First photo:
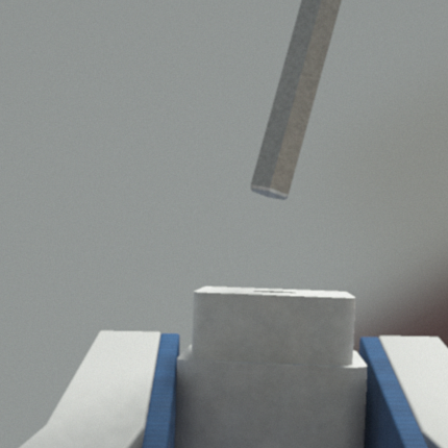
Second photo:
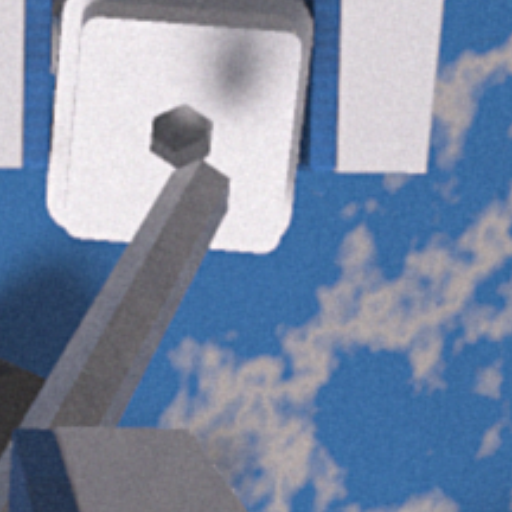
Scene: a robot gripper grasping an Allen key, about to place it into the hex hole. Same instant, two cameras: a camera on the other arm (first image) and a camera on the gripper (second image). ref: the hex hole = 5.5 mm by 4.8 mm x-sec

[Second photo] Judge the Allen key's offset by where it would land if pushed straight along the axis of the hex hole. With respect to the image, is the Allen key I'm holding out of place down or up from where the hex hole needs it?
down

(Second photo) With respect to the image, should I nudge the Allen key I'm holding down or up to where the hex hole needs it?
up

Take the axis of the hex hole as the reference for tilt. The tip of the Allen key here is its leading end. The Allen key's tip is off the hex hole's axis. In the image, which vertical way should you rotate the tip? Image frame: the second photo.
Down

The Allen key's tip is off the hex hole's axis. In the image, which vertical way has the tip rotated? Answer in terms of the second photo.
Up

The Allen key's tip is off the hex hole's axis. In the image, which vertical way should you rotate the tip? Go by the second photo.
Down

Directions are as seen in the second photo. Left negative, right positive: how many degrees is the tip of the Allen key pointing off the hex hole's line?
13°

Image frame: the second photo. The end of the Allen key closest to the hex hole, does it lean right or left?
It leans right.

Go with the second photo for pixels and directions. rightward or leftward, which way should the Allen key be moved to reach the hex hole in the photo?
leftward

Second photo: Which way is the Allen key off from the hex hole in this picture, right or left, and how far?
Right, 1 mm
